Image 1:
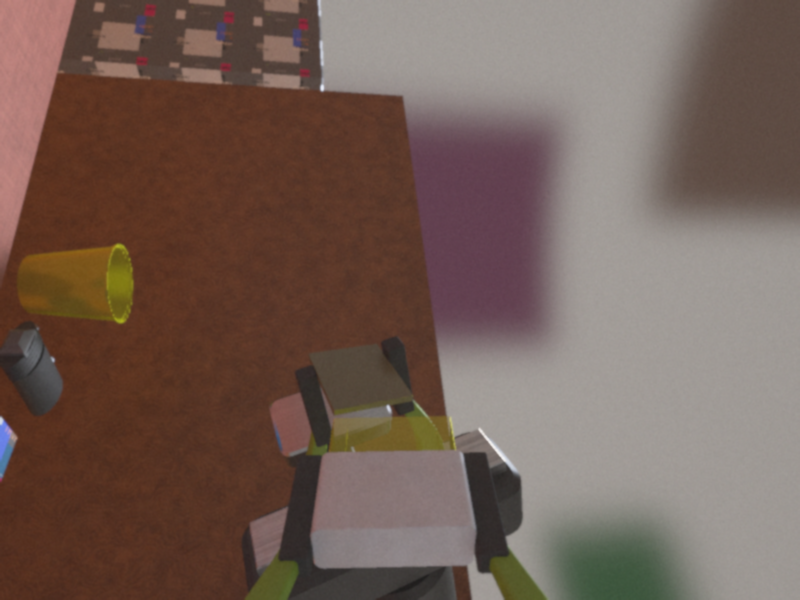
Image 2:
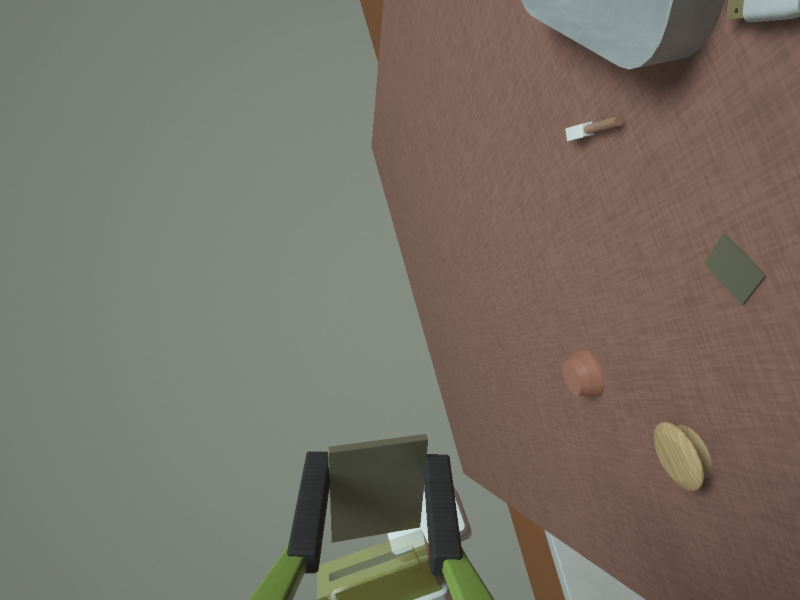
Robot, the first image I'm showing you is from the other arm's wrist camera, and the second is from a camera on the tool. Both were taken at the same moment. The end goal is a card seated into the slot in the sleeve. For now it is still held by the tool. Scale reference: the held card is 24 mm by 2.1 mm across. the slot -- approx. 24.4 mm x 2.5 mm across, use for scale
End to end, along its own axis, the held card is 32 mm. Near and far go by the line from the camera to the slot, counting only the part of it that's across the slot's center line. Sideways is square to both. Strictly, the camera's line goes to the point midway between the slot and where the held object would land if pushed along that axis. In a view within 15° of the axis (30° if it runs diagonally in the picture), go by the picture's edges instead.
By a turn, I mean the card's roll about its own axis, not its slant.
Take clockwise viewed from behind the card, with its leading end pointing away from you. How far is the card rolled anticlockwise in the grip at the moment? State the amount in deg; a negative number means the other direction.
+12
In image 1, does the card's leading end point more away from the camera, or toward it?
Toward
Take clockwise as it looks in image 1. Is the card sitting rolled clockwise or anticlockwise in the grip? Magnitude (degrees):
Clockwise, 12°
